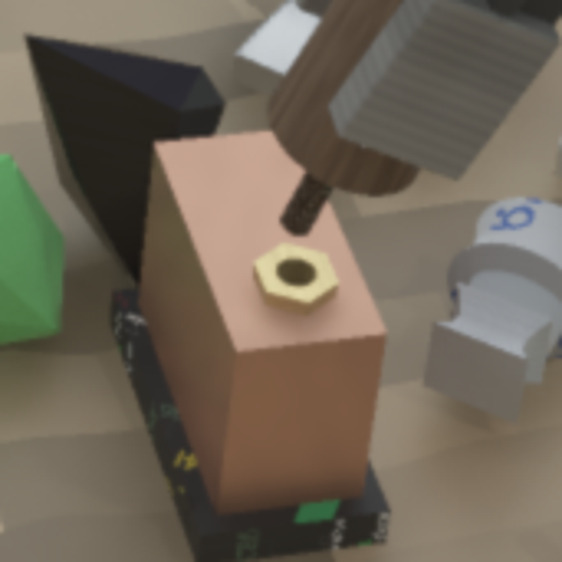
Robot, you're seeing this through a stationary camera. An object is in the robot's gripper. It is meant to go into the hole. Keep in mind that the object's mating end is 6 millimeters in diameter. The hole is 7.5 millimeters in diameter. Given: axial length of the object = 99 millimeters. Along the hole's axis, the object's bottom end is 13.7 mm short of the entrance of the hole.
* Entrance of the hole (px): [296, 272]
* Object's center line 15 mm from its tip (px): [327, 165]
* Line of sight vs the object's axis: 52°
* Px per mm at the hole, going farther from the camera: 3.8
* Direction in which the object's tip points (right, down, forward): [-0.32, 0.78, 0.54]
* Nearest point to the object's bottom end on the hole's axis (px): [304, 214]
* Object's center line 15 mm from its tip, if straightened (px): [303, 160]
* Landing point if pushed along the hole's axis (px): [286, 283]

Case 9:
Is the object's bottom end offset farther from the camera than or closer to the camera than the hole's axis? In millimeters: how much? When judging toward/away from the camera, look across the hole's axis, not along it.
3.3 mm closer

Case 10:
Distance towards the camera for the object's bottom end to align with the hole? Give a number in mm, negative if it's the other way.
-3.3

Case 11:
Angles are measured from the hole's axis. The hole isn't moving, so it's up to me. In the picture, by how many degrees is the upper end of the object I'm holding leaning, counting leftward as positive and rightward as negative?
-16°

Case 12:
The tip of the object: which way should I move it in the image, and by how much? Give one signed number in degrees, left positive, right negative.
-16°
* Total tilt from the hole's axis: 17°
